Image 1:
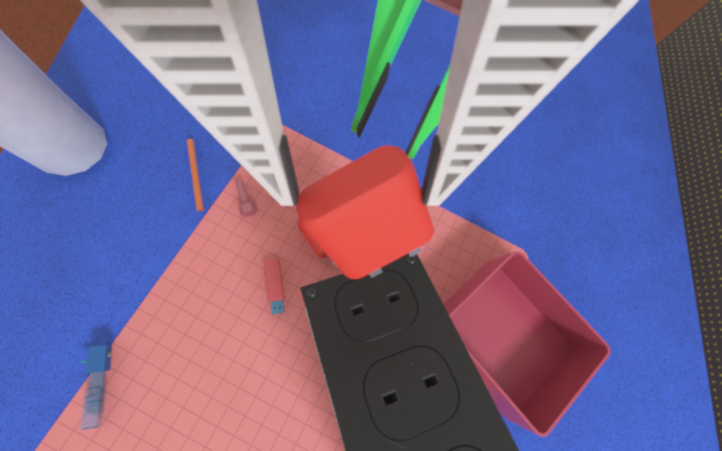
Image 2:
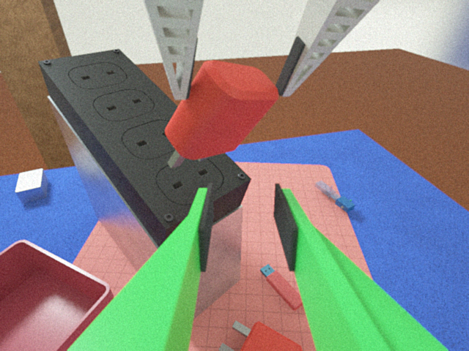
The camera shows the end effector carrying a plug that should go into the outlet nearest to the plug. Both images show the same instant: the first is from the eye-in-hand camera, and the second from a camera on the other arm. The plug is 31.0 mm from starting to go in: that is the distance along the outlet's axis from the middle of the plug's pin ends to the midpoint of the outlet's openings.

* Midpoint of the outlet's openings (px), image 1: (376, 303)
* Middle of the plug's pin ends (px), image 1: (395, 262)
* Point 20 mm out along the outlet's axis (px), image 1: (378, 290)
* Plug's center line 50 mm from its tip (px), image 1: (360, 200)
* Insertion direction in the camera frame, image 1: [-0.02, 0.54, 0.84]
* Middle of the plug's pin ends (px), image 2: (187, 161)
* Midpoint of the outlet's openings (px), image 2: (190, 178)
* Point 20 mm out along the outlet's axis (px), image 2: (193, 159)
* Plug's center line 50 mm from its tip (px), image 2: (234, 96)
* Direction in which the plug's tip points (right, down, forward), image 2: [-0.55, 0.60, 0.58]
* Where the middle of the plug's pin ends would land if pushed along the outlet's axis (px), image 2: (183, 192)
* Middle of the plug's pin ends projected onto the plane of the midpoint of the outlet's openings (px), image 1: (389, 286)
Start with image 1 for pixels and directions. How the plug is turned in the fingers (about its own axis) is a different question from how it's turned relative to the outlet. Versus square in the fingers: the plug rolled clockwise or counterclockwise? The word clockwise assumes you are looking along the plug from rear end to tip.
Counterclockwise
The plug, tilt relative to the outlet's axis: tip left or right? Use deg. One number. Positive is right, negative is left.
+22
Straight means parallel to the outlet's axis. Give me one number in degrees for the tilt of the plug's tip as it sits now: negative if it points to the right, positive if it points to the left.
-22°
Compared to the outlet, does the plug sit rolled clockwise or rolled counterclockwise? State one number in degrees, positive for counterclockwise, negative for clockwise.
+1
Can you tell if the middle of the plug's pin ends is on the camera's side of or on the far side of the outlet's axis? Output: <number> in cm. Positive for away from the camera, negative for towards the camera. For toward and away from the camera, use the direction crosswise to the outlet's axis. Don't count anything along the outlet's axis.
+1.23
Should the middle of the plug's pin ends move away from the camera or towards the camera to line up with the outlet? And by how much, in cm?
Towards, 1.23 cm
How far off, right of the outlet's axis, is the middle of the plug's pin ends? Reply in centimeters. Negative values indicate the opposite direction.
+0.54
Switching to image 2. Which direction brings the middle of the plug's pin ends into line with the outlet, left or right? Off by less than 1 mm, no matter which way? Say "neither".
Right
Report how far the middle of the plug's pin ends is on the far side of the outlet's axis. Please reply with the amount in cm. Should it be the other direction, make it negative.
-1.30
